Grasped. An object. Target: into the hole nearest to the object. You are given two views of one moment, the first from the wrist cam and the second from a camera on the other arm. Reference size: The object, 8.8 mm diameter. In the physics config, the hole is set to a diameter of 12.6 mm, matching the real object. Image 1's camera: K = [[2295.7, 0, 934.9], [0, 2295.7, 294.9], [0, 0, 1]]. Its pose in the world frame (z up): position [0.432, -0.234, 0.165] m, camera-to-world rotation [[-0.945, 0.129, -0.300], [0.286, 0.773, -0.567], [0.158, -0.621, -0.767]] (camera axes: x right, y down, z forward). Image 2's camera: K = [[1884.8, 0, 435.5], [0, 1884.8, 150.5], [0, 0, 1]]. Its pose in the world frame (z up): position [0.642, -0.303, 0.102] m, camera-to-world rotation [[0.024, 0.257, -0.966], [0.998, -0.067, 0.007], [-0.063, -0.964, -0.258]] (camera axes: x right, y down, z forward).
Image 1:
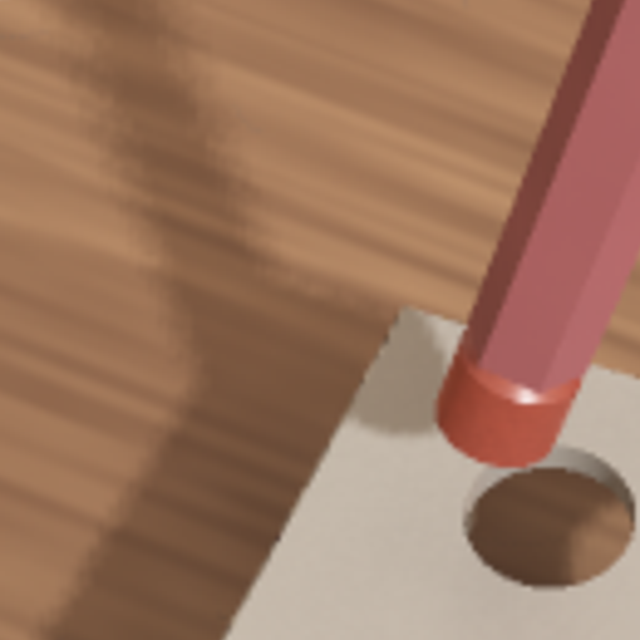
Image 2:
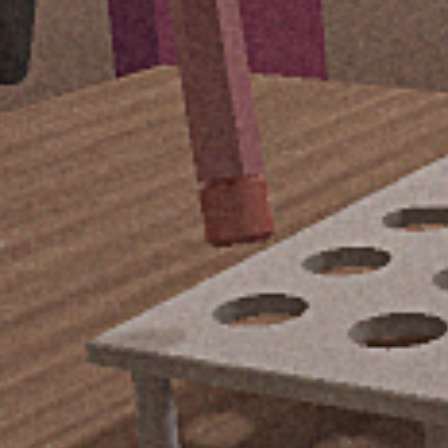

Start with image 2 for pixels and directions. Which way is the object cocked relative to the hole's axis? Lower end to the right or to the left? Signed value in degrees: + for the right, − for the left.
4
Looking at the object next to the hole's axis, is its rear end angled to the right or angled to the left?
Left
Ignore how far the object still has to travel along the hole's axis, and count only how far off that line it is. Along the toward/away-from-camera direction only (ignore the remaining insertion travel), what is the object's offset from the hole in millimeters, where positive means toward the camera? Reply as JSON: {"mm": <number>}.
{"mm": 4.1}
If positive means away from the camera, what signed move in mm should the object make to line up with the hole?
+4.1 mm
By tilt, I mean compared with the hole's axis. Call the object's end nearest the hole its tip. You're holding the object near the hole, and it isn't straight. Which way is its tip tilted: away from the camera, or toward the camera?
toward
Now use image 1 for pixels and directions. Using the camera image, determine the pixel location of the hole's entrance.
(550, 515)
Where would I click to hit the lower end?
(492, 430)
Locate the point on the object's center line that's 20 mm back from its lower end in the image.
(577, 225)
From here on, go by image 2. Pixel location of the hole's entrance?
(259, 310)
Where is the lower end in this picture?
(241, 244)
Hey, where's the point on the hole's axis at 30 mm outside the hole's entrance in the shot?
(239, 85)
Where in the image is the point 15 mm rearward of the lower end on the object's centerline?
(223, 127)
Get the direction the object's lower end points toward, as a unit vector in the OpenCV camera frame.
[0.16, 0.99, -0.03]
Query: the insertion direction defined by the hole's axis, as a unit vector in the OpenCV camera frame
[0.06, 0.96, 0.26]
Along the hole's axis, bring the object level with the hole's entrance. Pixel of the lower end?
(249, 321)
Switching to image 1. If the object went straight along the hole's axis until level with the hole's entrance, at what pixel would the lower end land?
(490, 511)
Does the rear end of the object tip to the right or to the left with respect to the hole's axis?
Right
